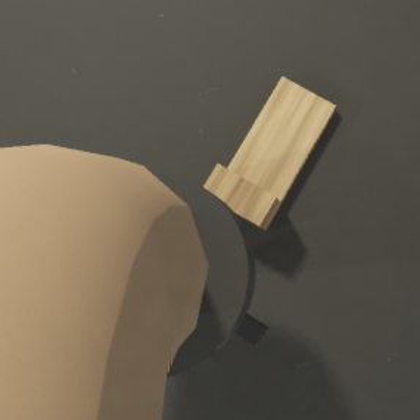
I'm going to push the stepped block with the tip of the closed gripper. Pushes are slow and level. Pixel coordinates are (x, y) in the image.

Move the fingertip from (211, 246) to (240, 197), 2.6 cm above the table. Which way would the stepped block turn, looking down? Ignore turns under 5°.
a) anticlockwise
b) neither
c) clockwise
b
